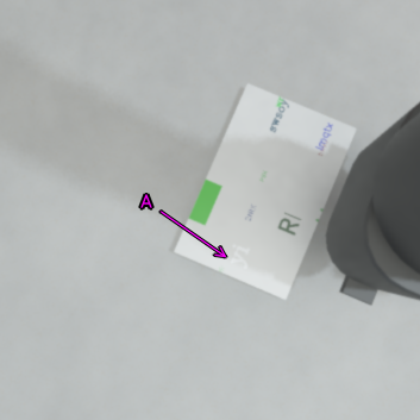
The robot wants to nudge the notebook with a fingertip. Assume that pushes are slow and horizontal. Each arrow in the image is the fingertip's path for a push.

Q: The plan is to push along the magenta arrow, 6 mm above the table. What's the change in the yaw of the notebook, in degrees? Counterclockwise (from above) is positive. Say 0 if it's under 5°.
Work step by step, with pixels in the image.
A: The push goes from [160, 211] to [225, 256].
In the image, it goes mostly right.
The center of mass is at [265, 190].
The push's line passes below the center of mass.
Pushing right, below the center of mass, turns it counterclockwise.
Answer: 24
